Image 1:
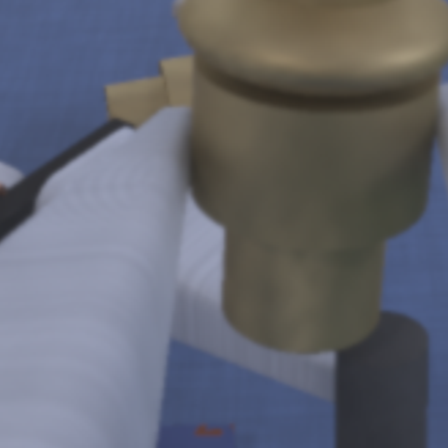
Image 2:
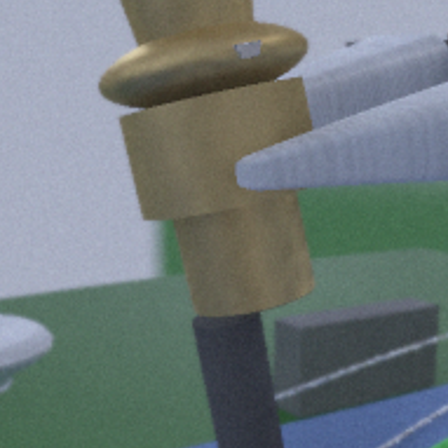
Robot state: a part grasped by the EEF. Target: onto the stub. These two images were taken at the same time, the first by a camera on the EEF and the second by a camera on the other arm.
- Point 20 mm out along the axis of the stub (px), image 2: (203, 198)
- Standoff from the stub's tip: 4.6 mm
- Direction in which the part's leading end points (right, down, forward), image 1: [-0.06, 0.95, 0.30]
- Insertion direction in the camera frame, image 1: [0.01, 0.95, 0.30]
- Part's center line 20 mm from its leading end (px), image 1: (310, 155)
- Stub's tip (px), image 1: (381, 338)
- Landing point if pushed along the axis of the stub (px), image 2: (259, 325)
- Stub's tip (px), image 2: (225, 315)
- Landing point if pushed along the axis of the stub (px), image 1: (301, 340)
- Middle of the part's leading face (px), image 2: (254, 298)
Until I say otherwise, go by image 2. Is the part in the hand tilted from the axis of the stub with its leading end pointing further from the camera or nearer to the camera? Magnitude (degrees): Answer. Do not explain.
Nearer, 4 degrees
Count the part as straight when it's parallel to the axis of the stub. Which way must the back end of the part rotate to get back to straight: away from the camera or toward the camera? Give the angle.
Toward the camera, 4°
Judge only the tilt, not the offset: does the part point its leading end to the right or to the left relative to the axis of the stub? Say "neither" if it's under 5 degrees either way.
neither
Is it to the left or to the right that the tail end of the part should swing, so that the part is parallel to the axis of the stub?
Right
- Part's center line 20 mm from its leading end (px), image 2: (226, 171)
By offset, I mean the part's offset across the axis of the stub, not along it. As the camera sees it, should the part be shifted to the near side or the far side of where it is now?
the far side
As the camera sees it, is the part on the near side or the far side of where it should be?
the near side
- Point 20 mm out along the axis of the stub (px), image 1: (382, 189)
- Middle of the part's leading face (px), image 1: (300, 307)
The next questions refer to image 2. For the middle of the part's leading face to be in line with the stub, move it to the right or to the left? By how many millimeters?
Left, 5.1 mm
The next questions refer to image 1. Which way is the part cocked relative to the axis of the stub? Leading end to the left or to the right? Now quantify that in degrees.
Left, 4 degrees
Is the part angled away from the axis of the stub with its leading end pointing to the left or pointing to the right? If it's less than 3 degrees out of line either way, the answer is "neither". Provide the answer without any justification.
Left
